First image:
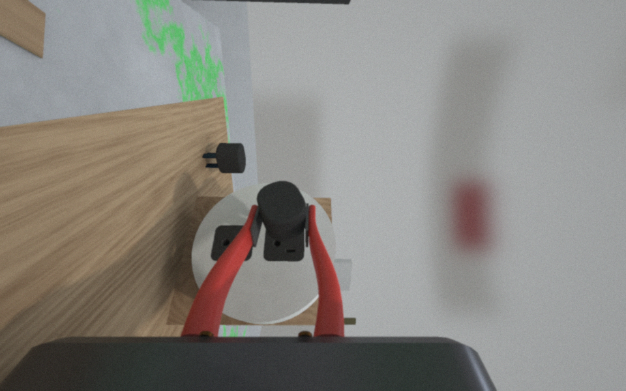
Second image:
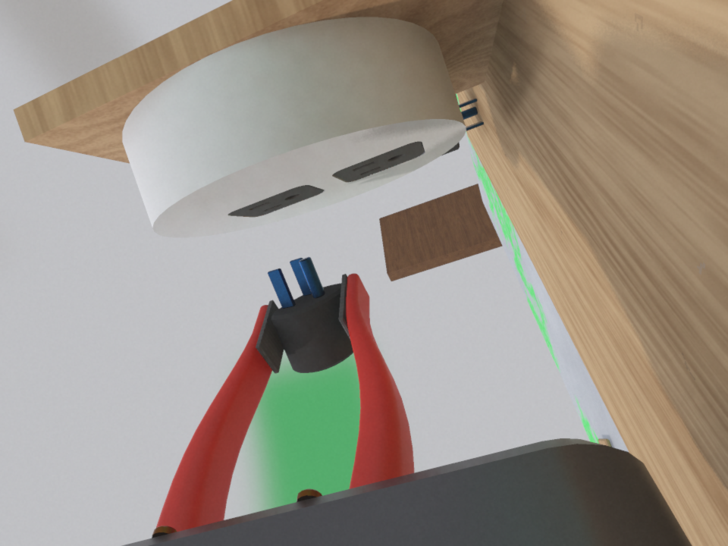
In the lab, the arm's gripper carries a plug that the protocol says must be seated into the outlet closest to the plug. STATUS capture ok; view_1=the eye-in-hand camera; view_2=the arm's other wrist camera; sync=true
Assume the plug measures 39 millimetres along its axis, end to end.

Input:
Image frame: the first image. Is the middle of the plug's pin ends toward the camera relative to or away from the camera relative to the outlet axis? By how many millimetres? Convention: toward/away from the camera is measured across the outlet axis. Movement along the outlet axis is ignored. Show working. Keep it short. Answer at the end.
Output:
The first image: tip at (285, 231), outlet at (284, 242)
The second image: tip at (293, 261), outlet at (278, 202)
Let g be the gap along the axis, d the offset away from the first image's camera, and s the offset to the right in the first image
s ≈ 2.6 mm
In the first image it looks 7.8 mm out along the axis: 0.32 g + 0.95 d - 0.02 s = 7.8
In the second image it looks 22.9 mm out along the axis: 0.98 g + 0.15 d + 0.1 s = 22.9
Solving: g = 23.0 mm, d = 0.5 mm
Answer: away, 0.5 mm
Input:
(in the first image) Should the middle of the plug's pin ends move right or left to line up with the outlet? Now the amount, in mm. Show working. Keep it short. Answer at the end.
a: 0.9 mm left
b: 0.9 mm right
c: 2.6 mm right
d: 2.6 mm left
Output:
Tip at (285, 231), outlet at (284, 242)
Gap along the axis ≈ 22.9 mm
Pushed straight in, it lands at (287, 241)
Its miss has a component of 3.2 px right
Scale that way ≈ 1.25 px/mm
Offset = 3.2 / 1.25 = 2.6 mm
Answer: d
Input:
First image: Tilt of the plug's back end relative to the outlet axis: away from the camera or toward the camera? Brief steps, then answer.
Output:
If it were straight, the plug would be seen about 21° from end-on
It's seen about 29° from end-on
Its back end leans 29 - 21 = 8° away from the camera, so its tip points toward the camera
Answer: away
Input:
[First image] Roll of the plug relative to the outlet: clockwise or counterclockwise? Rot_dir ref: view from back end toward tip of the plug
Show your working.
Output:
Across its tip, its midline runs from (275, 235) to (295, 227)
Matched to the outlet, that would run from (274, 231) to (296, 231)
So it's rolled about 26° counterclockwise
Answer: counterclockwise
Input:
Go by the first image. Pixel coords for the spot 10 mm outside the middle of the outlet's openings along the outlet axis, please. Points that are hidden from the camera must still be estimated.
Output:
(283, 238)
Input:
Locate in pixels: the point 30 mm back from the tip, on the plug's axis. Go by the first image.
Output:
(282, 208)
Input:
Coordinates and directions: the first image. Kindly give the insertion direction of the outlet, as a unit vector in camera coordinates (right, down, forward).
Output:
[-0.02, 0.48, 0.88]
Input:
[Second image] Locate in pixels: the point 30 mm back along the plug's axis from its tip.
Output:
(322, 332)
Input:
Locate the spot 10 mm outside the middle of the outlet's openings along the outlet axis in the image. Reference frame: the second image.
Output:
(287, 227)
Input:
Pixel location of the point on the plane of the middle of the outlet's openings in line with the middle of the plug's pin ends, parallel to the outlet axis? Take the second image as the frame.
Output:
(274, 204)
